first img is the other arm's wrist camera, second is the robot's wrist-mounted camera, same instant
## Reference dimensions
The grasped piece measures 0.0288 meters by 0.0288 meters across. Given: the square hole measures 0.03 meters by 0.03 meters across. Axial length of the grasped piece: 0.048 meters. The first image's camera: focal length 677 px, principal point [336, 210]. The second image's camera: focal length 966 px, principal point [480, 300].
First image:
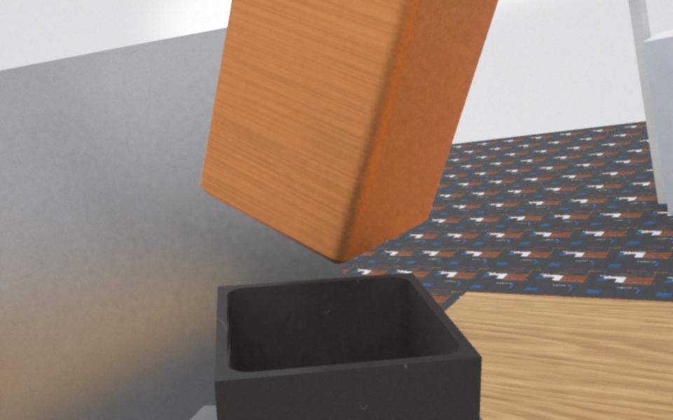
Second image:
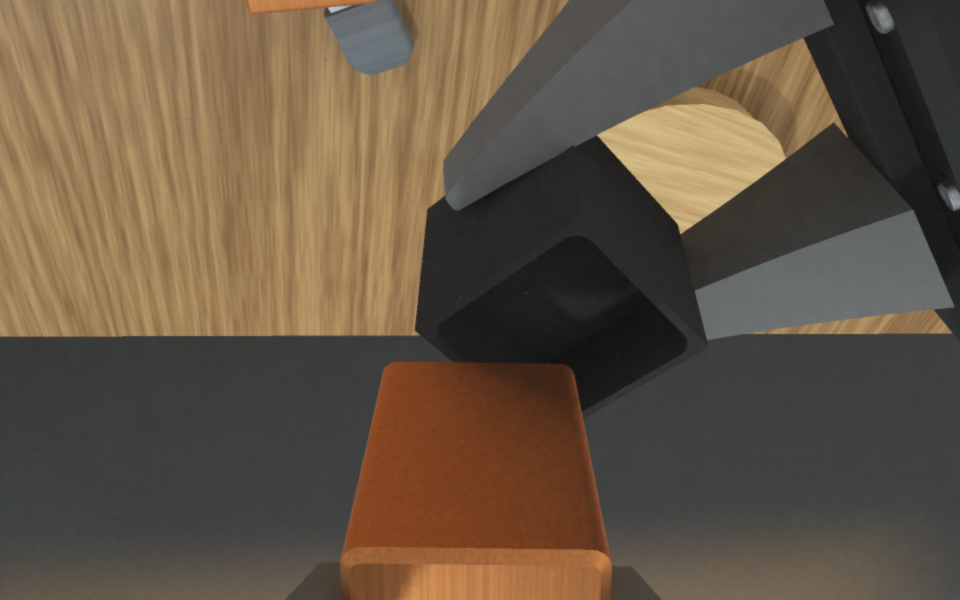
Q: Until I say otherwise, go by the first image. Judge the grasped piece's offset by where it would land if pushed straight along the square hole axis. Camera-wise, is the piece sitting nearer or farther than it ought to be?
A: farther

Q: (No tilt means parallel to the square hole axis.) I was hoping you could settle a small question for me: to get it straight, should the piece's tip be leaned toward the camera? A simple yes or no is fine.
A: Yes

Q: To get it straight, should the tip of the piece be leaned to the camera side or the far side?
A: Lean it 11° to the camera side.

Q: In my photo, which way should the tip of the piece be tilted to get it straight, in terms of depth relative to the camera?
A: Toward the camera

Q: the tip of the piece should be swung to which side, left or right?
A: right

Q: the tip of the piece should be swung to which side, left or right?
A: right

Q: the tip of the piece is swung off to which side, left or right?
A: left

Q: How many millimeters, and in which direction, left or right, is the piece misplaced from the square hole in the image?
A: 1.9 mm, left

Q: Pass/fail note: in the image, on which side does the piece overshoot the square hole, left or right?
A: Left
